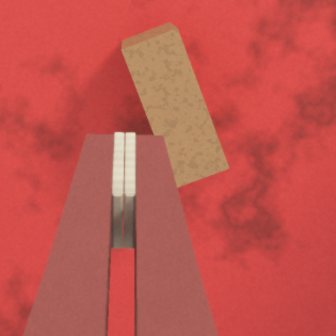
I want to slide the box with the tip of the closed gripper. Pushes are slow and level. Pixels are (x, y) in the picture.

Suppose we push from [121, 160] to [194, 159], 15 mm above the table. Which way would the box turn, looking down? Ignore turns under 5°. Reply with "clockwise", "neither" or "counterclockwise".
counterclockwise

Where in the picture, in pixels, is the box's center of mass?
[172, 99]
